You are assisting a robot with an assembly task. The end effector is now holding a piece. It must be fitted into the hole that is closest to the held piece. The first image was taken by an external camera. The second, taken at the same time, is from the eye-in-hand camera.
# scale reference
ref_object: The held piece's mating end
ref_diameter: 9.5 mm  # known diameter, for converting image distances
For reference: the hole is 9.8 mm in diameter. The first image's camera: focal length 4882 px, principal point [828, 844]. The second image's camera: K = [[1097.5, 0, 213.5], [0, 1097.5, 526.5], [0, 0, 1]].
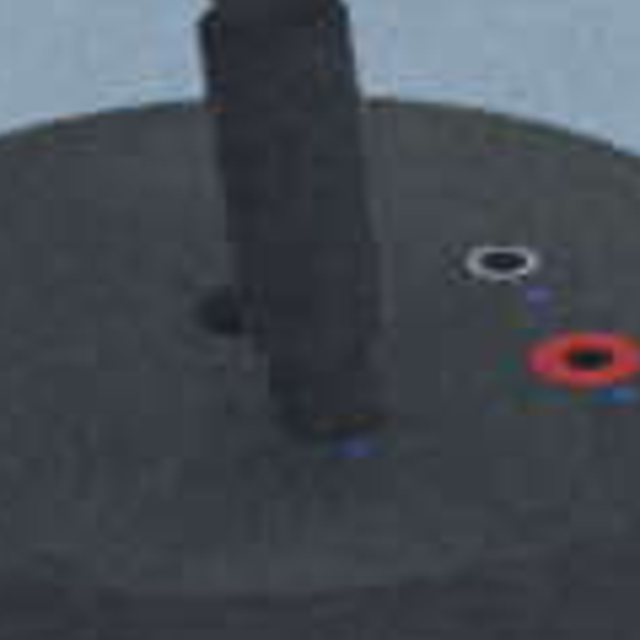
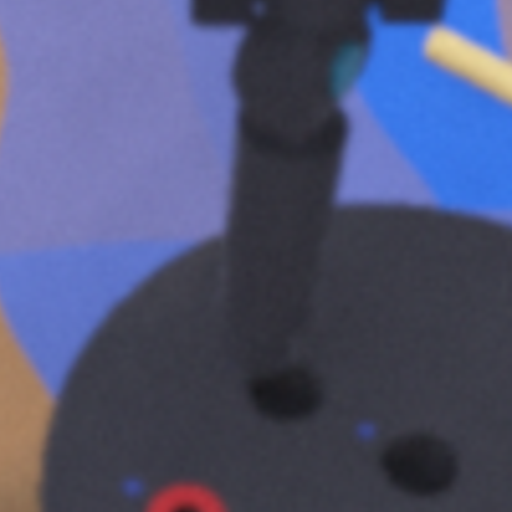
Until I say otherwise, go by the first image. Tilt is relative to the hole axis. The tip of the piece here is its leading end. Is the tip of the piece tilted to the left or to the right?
The tip is tilted to the right.
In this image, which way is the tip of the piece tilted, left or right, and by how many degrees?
Right, 5 degrees
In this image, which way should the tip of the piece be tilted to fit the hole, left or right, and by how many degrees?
Left, 5 degrees
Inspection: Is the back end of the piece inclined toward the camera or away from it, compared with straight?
The back end is inclined 2° toward the camera.
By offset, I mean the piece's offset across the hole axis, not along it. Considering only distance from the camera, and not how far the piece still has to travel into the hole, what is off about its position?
It is too close to the camera
